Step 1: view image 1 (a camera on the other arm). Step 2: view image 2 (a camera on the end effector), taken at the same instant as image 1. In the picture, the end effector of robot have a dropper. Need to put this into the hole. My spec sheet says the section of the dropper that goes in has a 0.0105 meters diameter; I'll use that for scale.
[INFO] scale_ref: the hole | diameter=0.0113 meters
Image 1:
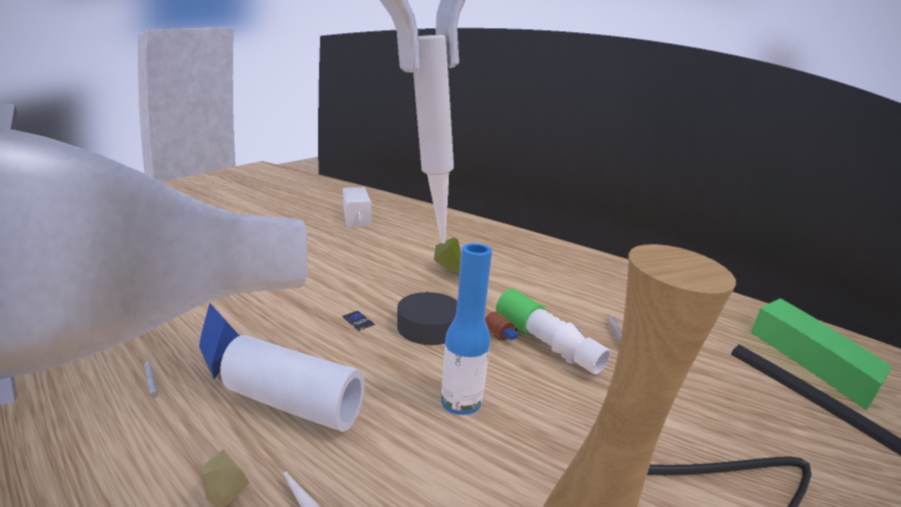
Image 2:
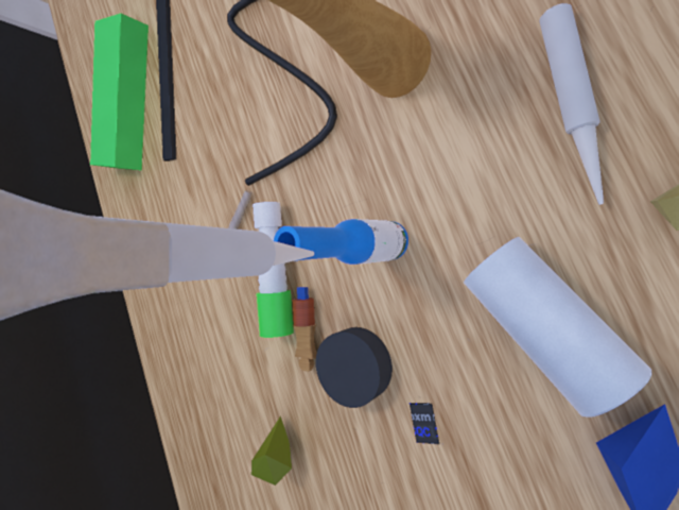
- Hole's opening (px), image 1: (477, 248)
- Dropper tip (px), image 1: (443, 242)
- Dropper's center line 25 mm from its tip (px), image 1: (439, 197)
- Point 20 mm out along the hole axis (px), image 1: (480, 212)
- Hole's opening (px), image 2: (286, 243)
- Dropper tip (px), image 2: (311, 253)
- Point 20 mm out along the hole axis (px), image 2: (254, 244)
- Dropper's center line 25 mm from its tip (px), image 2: (280, 253)
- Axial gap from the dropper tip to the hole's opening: 5 mm
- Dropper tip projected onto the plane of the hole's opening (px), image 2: (318, 253)
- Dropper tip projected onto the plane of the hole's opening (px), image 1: (442, 251)

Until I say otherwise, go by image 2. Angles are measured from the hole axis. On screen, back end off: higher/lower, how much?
Higher, 2°

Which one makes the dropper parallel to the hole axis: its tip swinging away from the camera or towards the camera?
Towards

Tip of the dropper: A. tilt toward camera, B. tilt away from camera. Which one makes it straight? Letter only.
A

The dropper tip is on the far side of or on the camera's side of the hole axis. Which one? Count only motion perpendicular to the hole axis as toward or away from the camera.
Camera's side

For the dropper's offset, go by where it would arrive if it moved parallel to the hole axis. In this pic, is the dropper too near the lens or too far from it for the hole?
Too near

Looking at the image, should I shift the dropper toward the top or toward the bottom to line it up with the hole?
Shift it toward the top of the image.

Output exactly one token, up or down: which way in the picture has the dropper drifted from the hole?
down

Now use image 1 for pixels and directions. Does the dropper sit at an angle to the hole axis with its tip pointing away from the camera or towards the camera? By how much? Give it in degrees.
8° away

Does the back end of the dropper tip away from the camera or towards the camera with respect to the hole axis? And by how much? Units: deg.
8° towards

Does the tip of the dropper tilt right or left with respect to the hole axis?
Right

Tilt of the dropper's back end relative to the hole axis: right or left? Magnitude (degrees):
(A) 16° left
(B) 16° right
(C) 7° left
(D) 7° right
C

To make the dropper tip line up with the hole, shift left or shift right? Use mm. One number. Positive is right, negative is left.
+18
